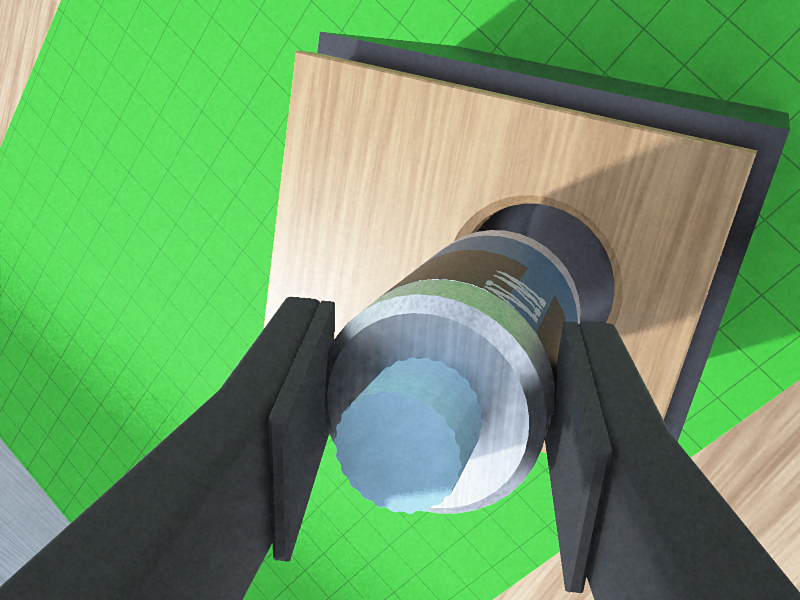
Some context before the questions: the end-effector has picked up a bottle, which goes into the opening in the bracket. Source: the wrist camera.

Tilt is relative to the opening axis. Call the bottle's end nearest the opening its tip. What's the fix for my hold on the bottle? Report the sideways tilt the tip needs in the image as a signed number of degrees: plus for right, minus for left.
8°

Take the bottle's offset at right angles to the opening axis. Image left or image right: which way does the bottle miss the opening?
Image left

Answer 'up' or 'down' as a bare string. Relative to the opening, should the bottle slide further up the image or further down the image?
up
